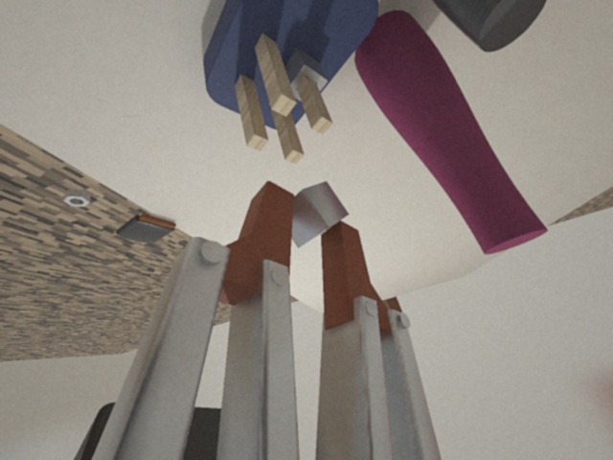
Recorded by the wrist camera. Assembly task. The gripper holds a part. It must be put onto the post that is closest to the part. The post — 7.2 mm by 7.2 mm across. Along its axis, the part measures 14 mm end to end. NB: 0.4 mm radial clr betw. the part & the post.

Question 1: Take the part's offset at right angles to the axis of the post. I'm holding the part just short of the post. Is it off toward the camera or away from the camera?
It's off away from the camera.
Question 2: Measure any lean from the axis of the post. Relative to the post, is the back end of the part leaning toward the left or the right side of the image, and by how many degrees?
Toward the right side, 17 degrees
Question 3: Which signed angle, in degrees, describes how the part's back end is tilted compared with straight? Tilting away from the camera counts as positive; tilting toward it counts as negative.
+23°
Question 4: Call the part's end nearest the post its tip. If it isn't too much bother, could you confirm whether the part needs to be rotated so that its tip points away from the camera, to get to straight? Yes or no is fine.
Yes
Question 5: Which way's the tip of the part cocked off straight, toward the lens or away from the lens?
Toward
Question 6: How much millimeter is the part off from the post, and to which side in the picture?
4 mm to the left
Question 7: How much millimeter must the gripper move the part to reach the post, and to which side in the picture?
4 mm to the right
